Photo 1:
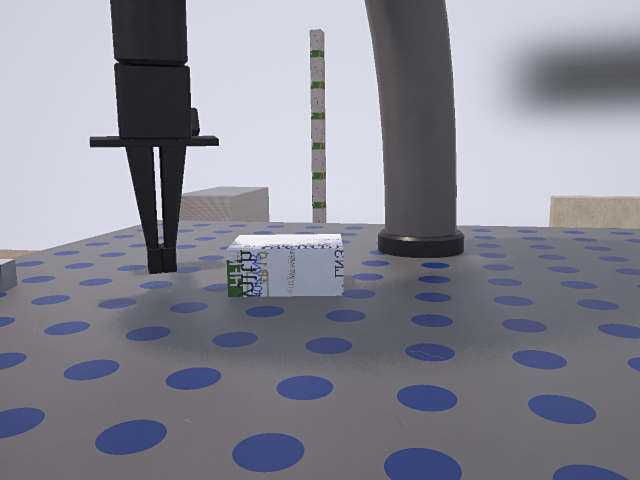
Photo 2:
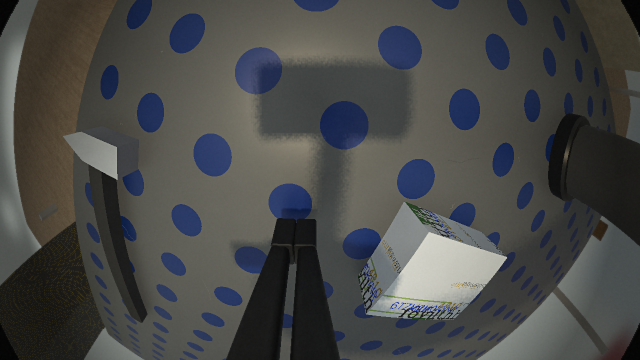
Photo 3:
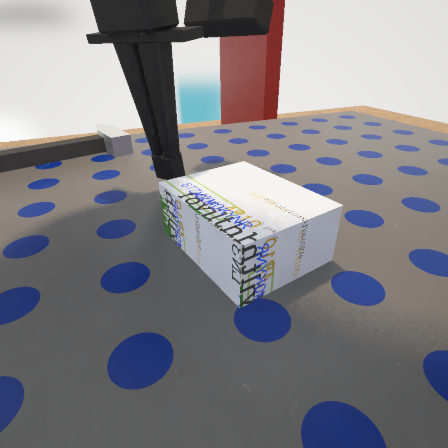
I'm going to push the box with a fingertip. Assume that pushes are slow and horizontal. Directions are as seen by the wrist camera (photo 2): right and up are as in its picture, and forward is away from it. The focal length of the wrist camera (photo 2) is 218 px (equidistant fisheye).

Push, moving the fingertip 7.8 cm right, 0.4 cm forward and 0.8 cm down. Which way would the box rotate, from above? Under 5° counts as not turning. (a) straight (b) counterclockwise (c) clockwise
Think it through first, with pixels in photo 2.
The push goes from (296, 228) to (423, 236).
In photo 2, it goes mostly right.
The center of mass is at (435, 270). Projected to the push's height, it's at (432, 266).
The push's line passes above the center of mass.
Pushing right, above the center of mass, turns it clockwise.
Answer: c

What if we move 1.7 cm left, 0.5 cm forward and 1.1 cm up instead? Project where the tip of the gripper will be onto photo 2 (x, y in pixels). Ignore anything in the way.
(268, 206)

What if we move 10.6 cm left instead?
(151, 218)

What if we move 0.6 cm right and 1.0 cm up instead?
(307, 211)
